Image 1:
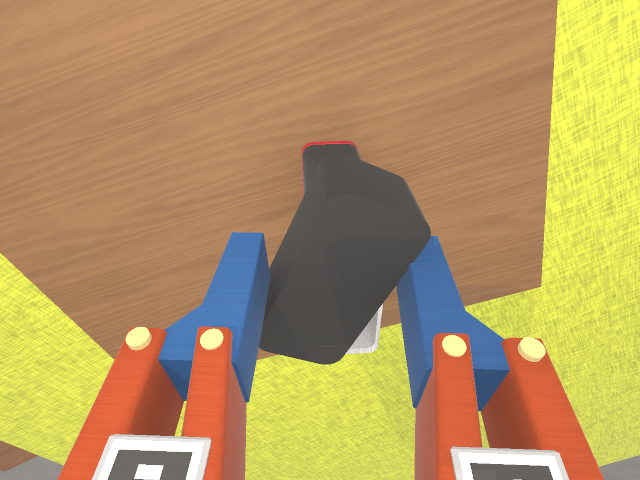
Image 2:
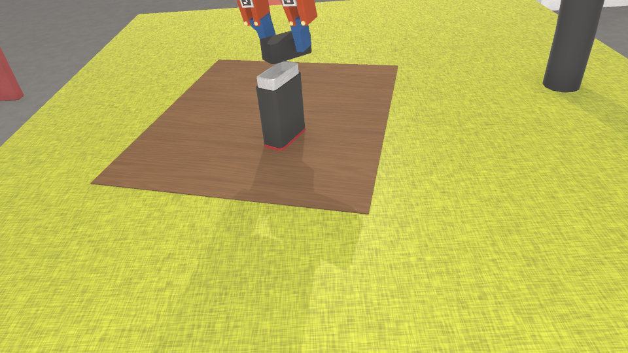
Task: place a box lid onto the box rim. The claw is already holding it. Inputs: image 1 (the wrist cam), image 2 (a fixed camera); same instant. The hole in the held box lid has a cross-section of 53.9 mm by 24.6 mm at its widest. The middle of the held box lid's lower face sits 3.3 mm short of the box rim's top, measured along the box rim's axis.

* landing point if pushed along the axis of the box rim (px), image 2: (287, 58)

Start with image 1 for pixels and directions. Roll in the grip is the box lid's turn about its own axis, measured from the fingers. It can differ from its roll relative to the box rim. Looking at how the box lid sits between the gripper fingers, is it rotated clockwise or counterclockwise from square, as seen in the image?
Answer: Clockwise

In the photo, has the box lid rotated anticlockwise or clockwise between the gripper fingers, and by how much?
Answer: It has rotated 25° clockwise between the fingers.
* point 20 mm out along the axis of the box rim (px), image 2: (275, 52)
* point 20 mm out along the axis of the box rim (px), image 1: (358, 354)
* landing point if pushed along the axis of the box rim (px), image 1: (327, 236)
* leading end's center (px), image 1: (328, 242)

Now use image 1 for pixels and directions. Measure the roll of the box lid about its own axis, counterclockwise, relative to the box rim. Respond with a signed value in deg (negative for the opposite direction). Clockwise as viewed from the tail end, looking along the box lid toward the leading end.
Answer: -25

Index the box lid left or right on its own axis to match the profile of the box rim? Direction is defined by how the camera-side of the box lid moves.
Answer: left
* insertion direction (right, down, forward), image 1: [-0.07, -0.59, 0.80]
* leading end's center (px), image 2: (287, 55)

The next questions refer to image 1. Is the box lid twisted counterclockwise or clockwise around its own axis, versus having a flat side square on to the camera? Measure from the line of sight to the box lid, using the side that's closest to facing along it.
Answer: clockwise
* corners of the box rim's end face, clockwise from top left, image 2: (255, 77), (281, 60), (299, 62), (273, 80)
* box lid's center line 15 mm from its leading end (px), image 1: (332, 274)
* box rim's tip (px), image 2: (277, 70)

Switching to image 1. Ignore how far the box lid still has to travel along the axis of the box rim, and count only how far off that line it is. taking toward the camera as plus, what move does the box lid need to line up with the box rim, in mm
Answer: -34.4 mm

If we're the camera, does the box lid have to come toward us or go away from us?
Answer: away from us
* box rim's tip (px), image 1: (350, 308)

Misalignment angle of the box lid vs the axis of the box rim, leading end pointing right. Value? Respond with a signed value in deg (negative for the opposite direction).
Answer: 1

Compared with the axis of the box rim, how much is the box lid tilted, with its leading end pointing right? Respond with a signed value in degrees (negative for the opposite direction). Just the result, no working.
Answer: 1
